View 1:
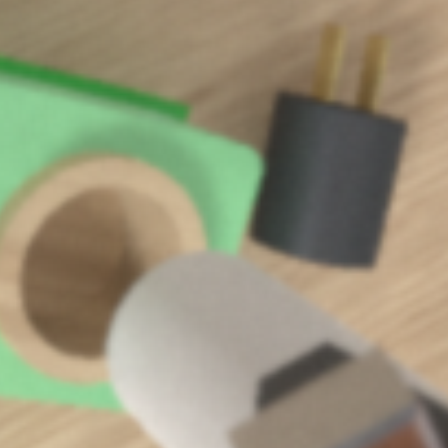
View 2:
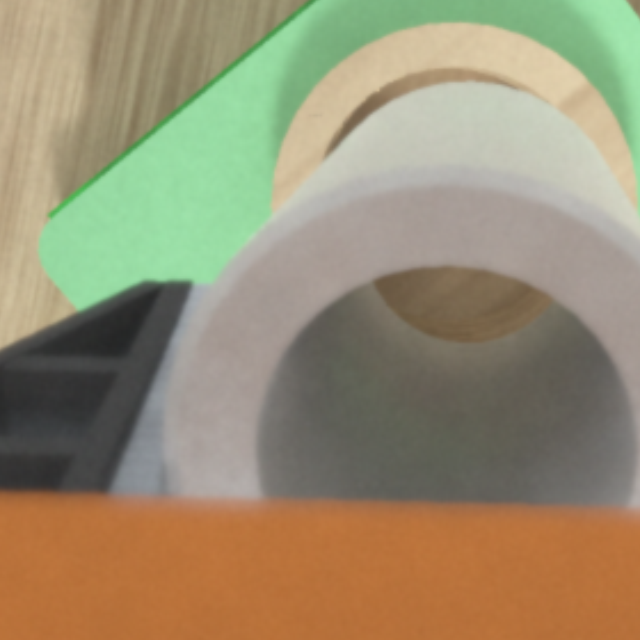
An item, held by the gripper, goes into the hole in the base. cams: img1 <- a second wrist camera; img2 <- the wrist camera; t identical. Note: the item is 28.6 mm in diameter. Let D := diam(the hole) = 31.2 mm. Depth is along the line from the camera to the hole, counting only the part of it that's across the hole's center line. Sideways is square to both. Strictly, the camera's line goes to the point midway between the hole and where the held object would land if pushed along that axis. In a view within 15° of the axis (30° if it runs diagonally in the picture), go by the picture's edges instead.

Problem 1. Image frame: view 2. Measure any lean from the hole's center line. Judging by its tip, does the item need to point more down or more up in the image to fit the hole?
down
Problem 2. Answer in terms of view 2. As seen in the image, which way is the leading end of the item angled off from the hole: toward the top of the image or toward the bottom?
top
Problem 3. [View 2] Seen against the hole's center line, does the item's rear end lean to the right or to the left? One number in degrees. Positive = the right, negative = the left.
-3
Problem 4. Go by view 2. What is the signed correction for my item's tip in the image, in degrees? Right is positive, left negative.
-3°
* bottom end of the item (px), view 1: [197, 343]
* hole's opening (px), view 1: [104, 274]
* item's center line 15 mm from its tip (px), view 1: [244, 382]
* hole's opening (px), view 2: [455, 209]
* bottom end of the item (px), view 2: [468, 240]
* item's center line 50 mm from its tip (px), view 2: [455, 368]
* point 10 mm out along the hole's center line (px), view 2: [458, 216]
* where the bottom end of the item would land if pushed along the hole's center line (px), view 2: [456, 213]
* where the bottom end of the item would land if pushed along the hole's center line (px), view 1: [102, 276]
